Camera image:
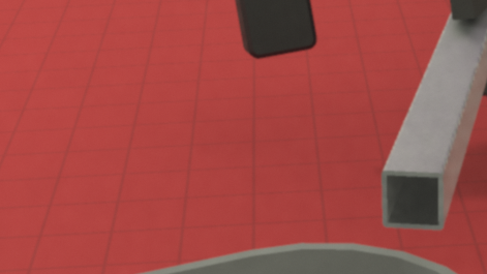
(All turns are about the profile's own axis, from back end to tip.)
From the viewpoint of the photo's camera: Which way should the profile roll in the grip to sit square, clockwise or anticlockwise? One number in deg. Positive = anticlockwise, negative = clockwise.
7.9

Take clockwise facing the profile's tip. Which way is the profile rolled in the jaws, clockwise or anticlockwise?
clockwise

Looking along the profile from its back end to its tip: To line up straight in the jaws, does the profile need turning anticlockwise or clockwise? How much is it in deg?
clockwise, 7.9°
